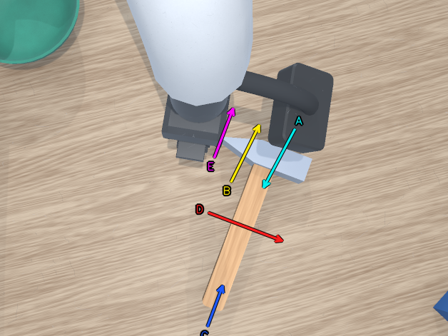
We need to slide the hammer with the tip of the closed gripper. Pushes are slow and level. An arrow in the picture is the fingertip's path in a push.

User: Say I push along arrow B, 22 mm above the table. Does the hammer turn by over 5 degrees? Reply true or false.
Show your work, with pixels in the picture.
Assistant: The push goes from [231, 181] to [259, 125].
In the picture, it goes mostly up.
The center of mass is at [267, 165].
The push's line passes left of the center of mass.
Pushing up, left of the center of mass, turns it clockwise.
Answer: true
